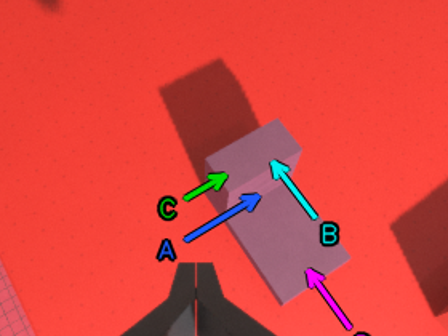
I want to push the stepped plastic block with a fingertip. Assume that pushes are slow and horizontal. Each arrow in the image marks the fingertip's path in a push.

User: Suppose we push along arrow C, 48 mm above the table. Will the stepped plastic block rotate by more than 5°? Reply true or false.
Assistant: true
